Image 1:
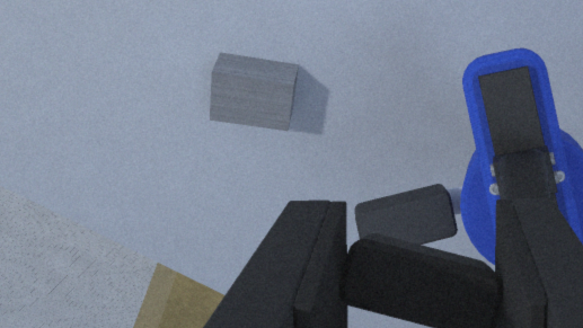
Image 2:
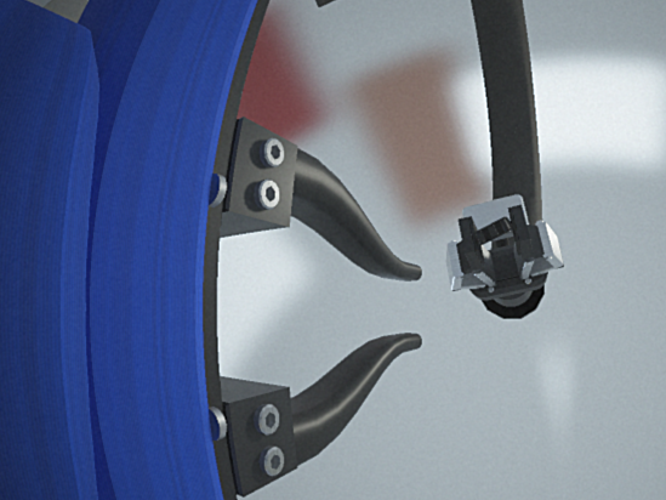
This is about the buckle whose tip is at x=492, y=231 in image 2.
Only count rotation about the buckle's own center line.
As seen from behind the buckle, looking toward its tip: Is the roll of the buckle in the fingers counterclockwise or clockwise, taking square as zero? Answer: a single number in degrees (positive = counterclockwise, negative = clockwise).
-15
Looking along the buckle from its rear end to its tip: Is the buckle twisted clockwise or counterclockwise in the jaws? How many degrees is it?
Clockwise, 15°
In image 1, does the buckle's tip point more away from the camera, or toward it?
Away
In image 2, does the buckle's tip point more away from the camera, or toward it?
Toward
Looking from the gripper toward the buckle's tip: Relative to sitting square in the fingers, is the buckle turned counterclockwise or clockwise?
Clockwise
